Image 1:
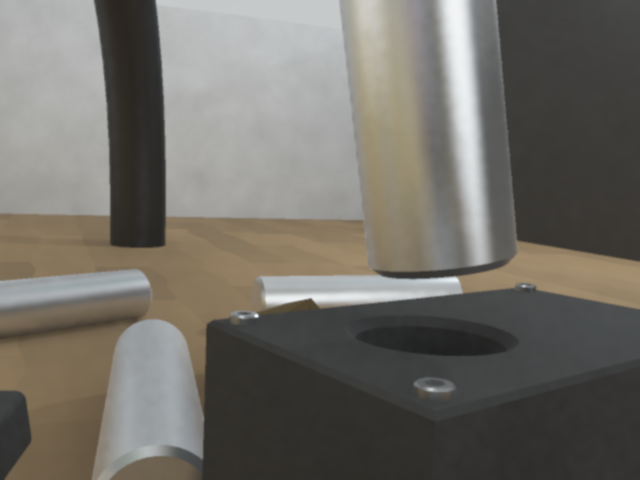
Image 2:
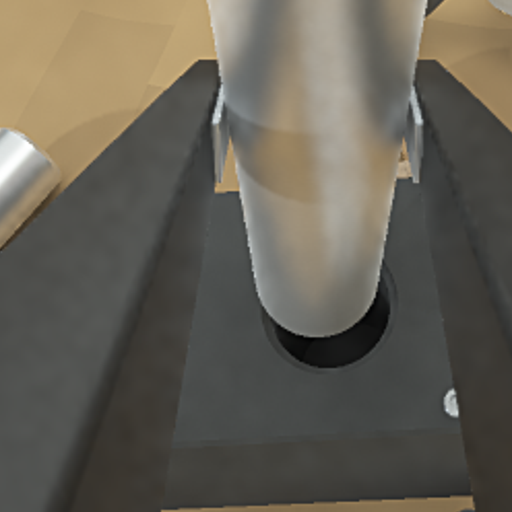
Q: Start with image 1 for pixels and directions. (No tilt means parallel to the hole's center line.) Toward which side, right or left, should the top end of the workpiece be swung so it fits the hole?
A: right

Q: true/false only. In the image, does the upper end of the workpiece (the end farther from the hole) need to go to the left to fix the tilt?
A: false

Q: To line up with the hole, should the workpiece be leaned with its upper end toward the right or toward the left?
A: Its upper end should be leaned toward the right.

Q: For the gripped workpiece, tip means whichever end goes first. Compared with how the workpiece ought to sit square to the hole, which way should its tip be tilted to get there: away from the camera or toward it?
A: Toward it

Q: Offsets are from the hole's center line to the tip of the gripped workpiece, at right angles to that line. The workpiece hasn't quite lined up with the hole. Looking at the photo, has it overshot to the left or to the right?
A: It has overshot to the right.
